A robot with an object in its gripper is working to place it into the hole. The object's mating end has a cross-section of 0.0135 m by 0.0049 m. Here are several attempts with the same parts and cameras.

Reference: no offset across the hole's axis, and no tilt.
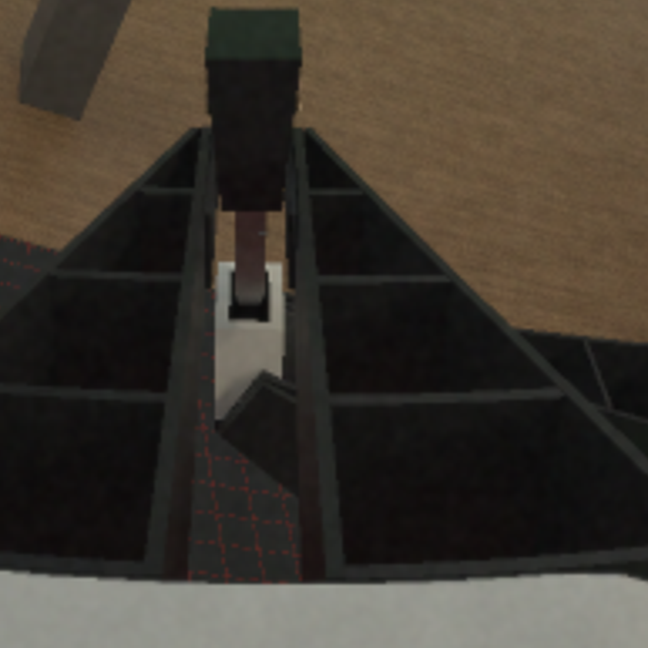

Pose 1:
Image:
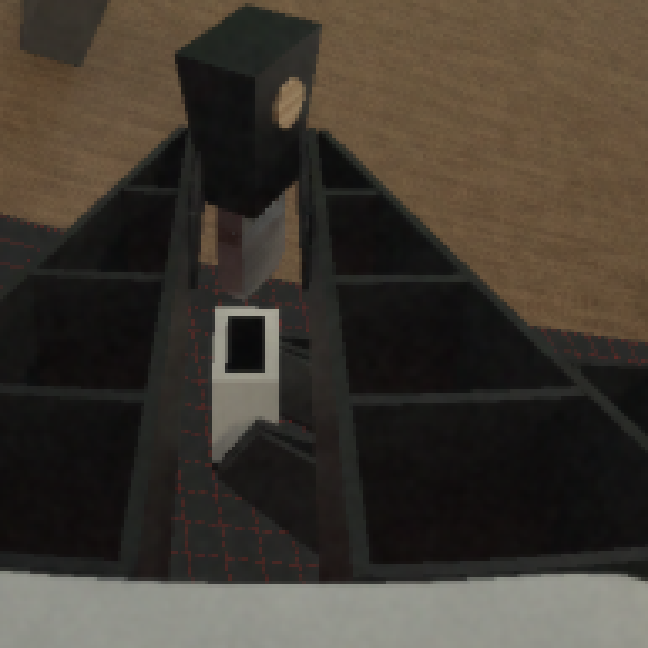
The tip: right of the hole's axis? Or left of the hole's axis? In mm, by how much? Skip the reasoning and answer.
Right, 0.8 mm

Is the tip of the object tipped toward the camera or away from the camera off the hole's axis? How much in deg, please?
Away, 1°

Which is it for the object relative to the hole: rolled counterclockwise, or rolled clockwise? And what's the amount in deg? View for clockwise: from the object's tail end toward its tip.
Clockwise, 31°

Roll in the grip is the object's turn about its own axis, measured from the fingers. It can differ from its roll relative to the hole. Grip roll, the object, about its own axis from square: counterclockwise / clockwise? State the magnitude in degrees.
Clockwise, 31°

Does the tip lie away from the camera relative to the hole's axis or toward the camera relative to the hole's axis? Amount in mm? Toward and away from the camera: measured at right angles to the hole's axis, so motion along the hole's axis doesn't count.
Away, 3.1 mm

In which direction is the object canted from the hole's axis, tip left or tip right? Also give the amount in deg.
Right, 1°

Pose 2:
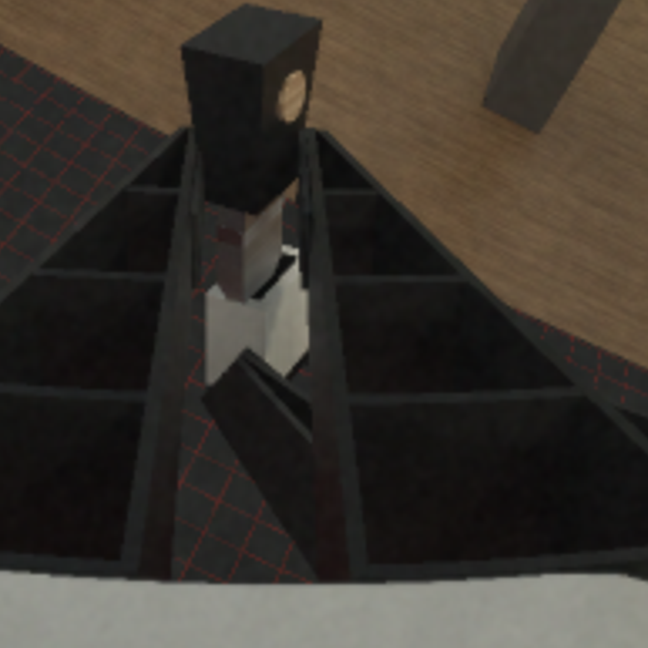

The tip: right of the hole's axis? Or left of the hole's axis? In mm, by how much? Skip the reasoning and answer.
Left, 2.2 mm

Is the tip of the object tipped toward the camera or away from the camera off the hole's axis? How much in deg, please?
0°

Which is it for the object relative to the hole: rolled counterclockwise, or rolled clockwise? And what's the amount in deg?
Clockwise, 1°

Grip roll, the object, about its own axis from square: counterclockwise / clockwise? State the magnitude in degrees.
Clockwise, 28°

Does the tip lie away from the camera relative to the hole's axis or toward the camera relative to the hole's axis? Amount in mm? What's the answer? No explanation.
Toward, 4.6 mm

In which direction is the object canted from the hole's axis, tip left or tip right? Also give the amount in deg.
0°
